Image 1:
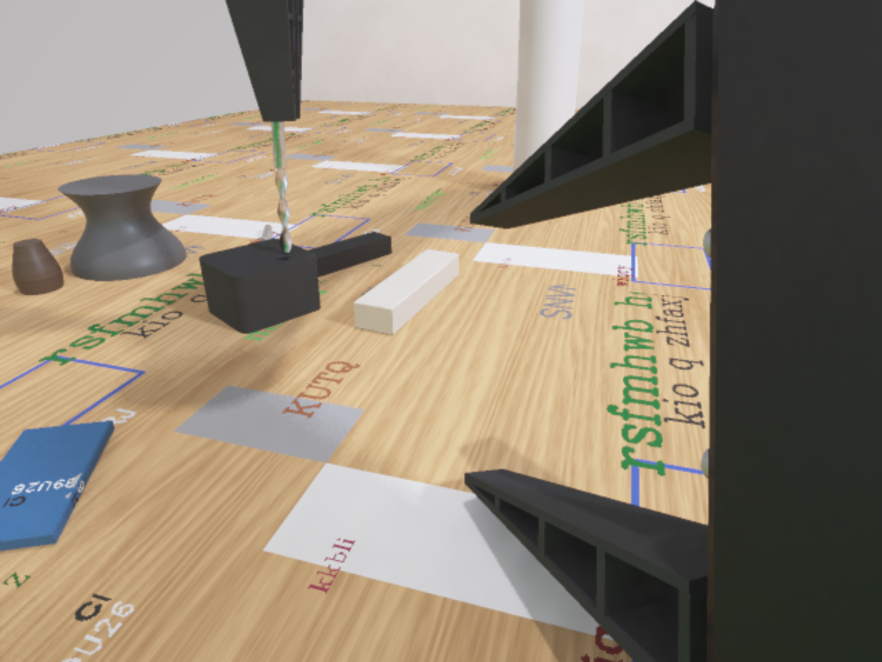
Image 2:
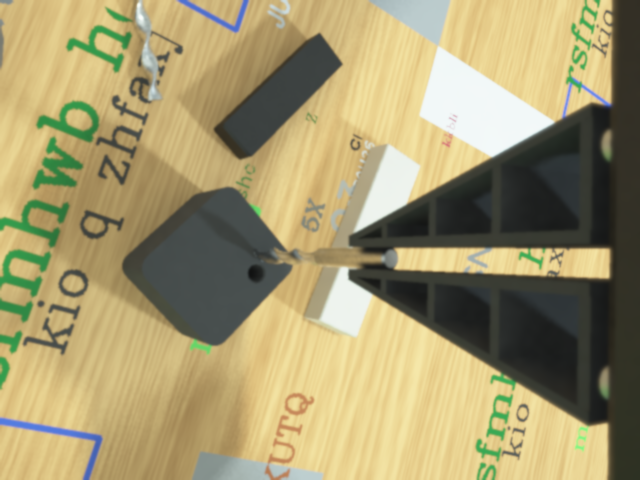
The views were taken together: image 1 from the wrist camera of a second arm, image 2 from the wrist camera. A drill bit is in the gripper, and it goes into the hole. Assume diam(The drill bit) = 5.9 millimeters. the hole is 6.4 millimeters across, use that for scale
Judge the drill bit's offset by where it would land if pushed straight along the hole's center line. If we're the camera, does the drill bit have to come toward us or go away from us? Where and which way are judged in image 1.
toward us
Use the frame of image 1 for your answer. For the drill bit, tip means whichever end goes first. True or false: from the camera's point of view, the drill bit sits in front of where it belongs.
False
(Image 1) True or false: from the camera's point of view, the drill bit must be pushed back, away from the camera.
False
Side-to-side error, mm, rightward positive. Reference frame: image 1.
1.8 mm
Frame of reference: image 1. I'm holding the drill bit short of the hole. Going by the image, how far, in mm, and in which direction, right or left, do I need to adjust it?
1.8 mm, left
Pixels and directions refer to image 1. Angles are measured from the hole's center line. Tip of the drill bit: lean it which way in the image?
Right
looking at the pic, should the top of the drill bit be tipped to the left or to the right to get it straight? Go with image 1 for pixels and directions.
left
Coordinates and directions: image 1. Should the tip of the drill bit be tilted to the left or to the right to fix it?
The tip should be tilted to the right.
